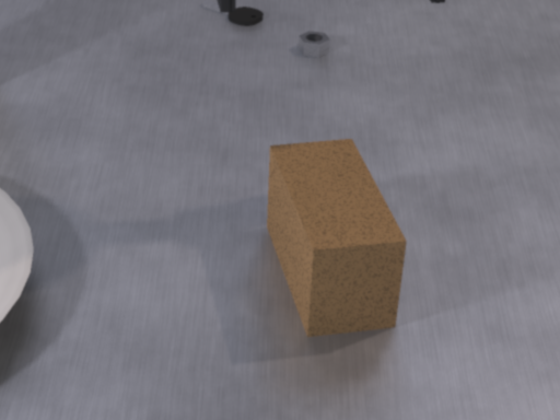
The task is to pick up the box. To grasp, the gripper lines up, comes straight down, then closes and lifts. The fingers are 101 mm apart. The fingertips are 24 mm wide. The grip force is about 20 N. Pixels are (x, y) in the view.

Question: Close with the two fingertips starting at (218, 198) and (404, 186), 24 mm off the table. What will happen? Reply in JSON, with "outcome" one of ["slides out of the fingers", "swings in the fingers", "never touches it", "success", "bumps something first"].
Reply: {"outcome": "success"}
